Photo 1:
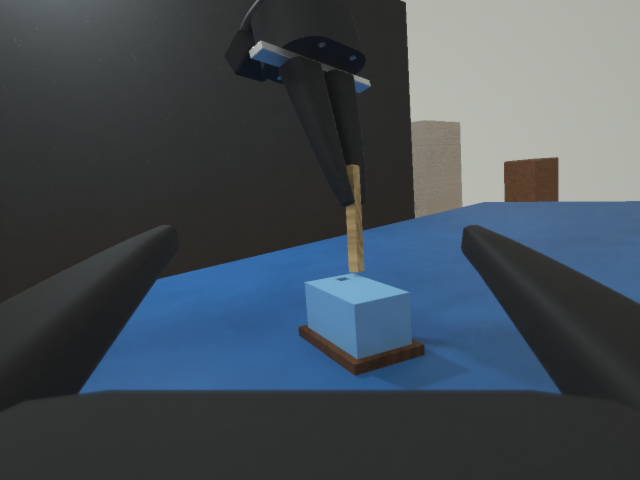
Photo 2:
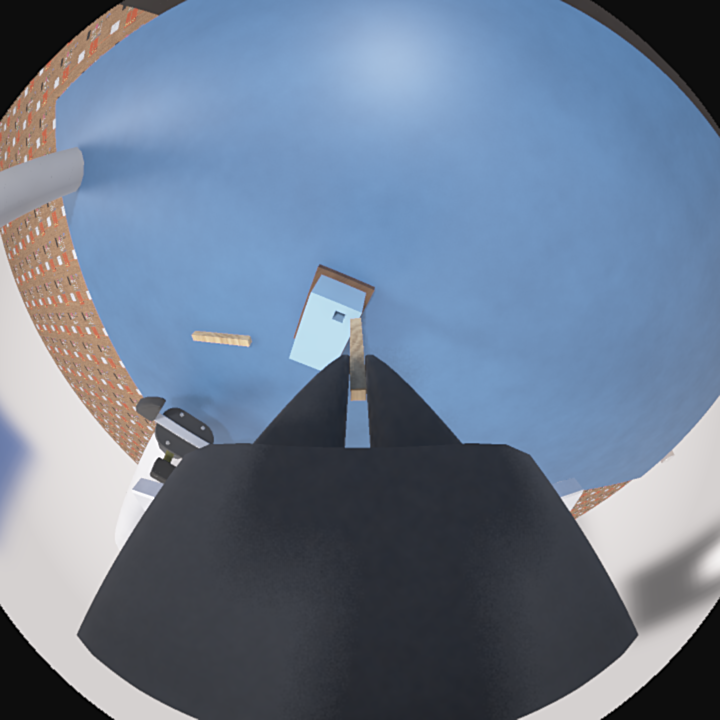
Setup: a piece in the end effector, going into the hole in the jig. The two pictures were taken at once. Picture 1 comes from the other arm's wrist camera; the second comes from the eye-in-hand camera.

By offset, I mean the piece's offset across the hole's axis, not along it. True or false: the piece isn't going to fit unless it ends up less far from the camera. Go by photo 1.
True
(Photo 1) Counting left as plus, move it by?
9 mm
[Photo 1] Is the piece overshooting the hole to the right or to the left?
right
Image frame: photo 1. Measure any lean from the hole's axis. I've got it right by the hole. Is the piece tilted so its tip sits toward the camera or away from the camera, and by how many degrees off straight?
Tip toward the camera, 10°
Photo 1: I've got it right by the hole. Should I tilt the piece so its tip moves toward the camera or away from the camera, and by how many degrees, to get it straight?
Tip away from the camera, 10°
